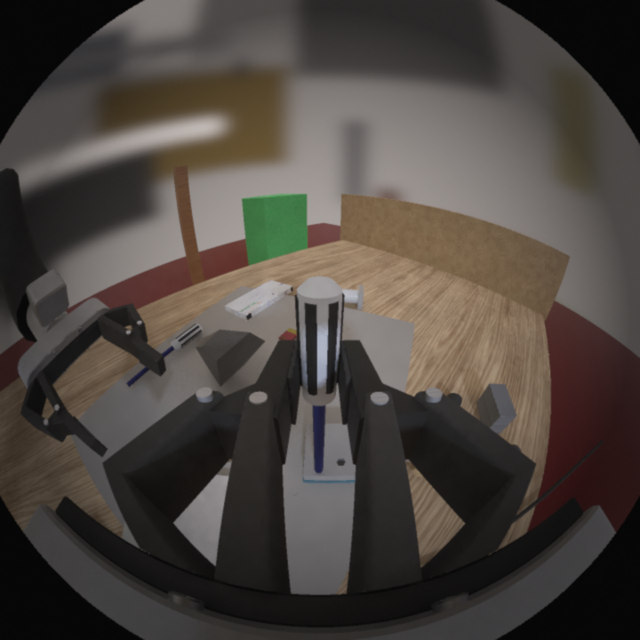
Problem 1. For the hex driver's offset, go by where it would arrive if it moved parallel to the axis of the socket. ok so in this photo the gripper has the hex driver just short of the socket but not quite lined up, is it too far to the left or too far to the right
too far to the left
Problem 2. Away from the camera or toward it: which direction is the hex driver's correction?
Away from the camera.
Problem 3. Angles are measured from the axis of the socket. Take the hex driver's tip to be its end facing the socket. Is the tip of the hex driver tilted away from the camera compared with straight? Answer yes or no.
no
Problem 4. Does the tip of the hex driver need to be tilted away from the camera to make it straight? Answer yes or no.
yes
